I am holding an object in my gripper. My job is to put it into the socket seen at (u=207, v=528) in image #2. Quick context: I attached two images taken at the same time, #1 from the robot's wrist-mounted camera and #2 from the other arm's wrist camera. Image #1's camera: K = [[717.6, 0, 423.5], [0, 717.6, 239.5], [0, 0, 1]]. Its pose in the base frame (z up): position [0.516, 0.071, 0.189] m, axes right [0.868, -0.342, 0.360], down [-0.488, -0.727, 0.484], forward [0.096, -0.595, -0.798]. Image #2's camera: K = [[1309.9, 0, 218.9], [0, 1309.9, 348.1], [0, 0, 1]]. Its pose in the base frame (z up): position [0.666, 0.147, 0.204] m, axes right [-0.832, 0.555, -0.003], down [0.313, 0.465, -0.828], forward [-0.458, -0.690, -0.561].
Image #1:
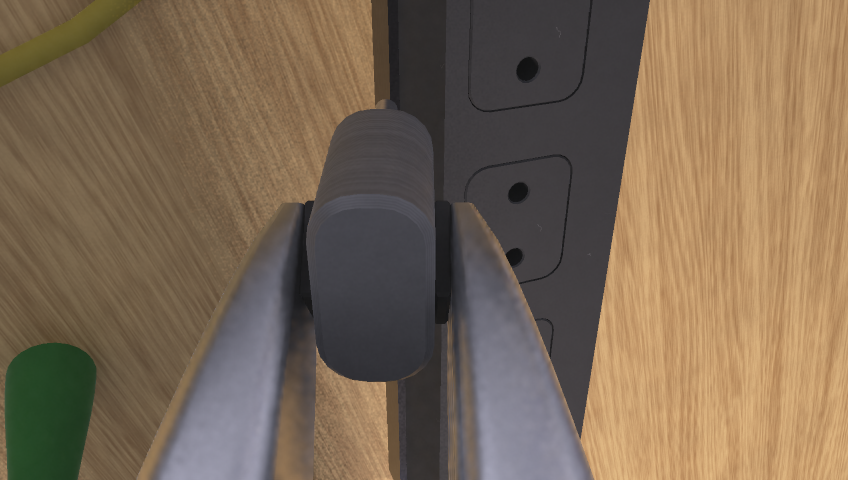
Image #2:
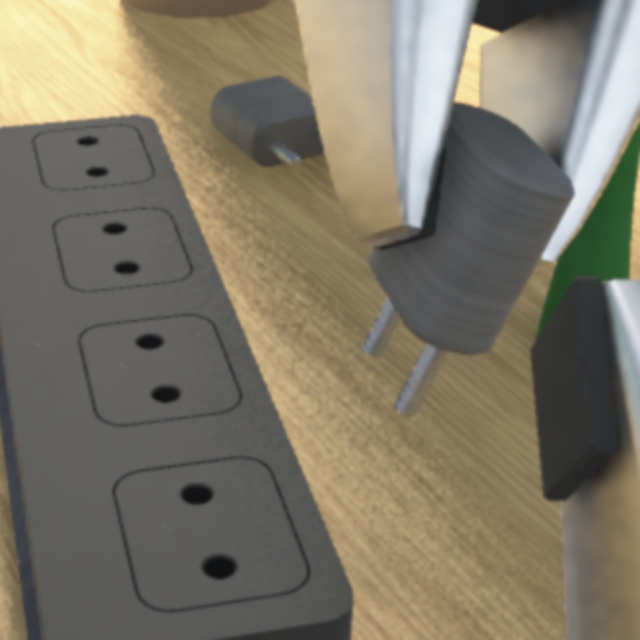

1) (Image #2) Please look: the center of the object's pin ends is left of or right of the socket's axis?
right

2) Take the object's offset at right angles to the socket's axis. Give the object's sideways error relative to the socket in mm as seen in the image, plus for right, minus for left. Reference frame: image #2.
+30.7 mm

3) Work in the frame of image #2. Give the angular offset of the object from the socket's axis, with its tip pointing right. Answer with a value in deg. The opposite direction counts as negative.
-20

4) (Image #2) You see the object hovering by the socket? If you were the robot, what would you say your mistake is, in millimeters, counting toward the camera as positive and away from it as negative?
-28.6 mm

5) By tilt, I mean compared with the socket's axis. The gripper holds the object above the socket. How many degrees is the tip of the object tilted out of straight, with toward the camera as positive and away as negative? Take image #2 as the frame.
+7°

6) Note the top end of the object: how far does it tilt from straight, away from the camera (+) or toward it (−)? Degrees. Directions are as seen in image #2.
7°

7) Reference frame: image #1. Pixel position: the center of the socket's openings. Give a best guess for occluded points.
(531, 26)

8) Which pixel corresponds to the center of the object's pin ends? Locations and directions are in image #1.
(387, 154)

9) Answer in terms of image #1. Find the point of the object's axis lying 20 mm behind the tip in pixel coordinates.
(382, 201)

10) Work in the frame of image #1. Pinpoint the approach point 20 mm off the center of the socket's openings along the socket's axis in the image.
(581, 51)

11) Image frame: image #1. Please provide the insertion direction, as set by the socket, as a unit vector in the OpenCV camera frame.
[-0.36, -0.48, 0.80]

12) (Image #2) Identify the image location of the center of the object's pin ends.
(387, 381)

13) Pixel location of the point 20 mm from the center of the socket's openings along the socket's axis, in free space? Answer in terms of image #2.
(206, 437)

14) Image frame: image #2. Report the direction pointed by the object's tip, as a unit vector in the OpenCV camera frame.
[-0.35, 0.82, 0.46]

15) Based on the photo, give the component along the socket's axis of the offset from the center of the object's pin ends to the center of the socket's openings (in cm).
1.25

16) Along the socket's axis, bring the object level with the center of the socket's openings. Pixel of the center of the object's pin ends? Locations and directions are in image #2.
(382, 435)

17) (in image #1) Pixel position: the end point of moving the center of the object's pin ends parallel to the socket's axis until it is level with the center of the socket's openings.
(369, 131)
